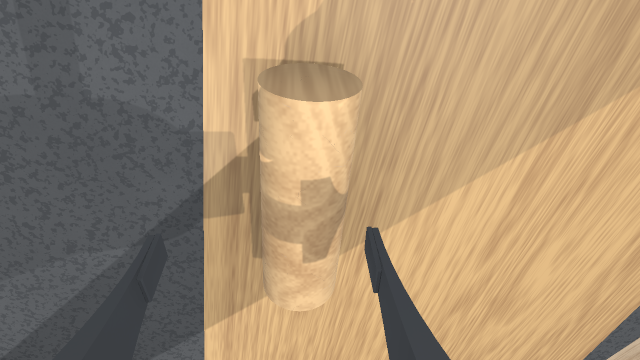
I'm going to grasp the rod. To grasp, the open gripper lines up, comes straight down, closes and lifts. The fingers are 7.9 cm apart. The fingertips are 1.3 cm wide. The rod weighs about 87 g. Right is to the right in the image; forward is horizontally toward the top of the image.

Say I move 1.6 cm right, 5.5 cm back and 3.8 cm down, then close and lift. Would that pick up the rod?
Yes

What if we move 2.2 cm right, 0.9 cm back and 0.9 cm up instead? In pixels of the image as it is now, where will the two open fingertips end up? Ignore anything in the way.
(220, 274) and (421, 267)

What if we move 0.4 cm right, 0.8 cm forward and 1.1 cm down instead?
(177, 210) and (371, 205)
